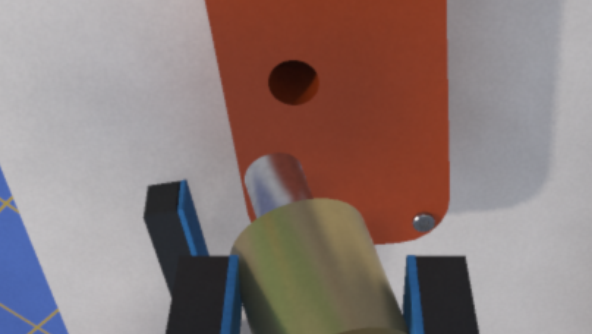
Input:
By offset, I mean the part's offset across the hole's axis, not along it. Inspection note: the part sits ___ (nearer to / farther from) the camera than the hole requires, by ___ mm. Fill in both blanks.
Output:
Nearer to, 3.3 mm
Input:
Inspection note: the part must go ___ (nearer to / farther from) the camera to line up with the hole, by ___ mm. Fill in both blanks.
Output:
Farther from, 3.3 mm
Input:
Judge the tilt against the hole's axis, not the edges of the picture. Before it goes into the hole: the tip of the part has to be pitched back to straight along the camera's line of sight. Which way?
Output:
Away from the lens
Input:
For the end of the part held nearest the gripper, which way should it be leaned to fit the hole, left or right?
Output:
left
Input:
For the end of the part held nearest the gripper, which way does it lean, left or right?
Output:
right
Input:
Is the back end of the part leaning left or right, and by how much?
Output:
Right, 18°
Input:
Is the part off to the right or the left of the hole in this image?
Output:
The left
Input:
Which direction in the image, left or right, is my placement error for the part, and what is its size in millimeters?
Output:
Left, 2.7 mm
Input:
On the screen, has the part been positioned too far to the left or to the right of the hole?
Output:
It has been positioned too far to the left.
